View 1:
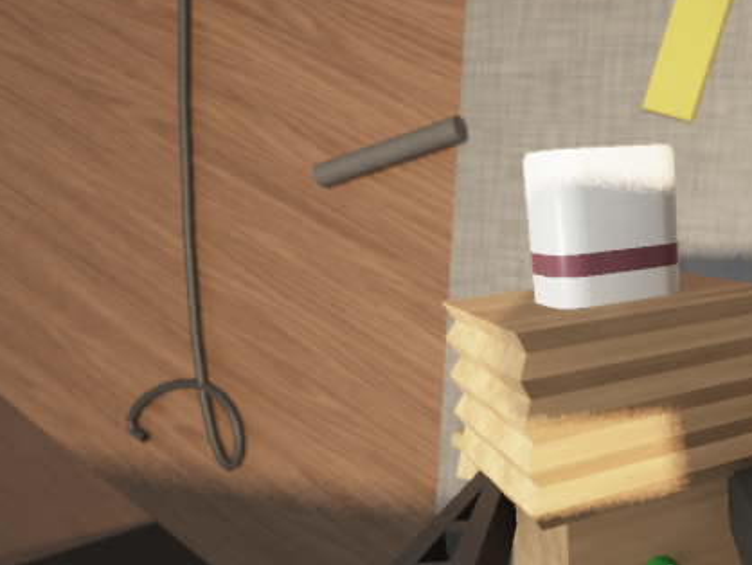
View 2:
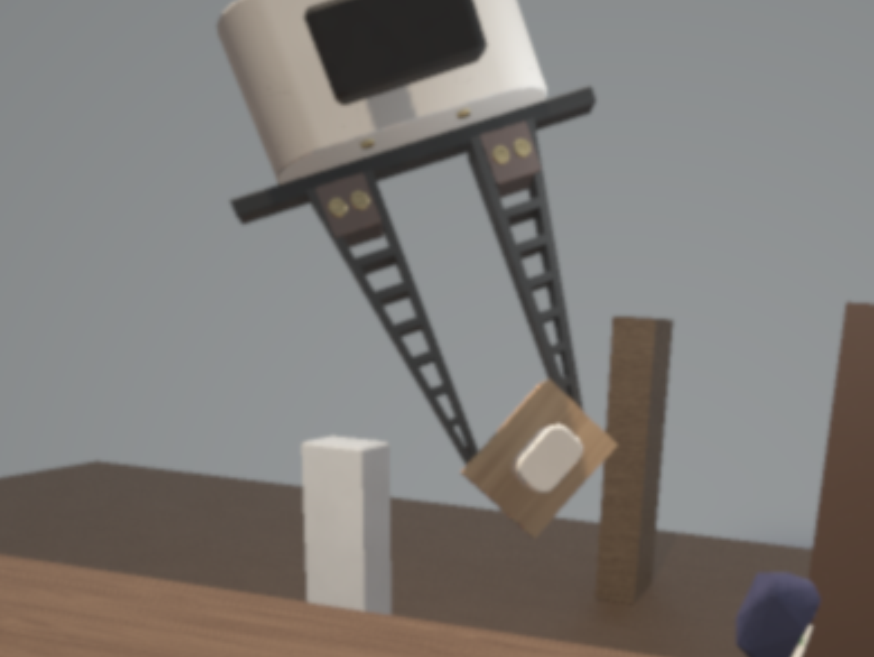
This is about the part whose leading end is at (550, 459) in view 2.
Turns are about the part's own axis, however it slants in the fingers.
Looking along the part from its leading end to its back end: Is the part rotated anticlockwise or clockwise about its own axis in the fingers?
Anticlockwise
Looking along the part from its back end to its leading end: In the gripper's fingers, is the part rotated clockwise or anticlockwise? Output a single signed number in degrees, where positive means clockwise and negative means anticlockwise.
27.5
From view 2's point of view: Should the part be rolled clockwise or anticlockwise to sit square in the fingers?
Clockwise
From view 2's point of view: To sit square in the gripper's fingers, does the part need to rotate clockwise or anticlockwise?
Clockwise
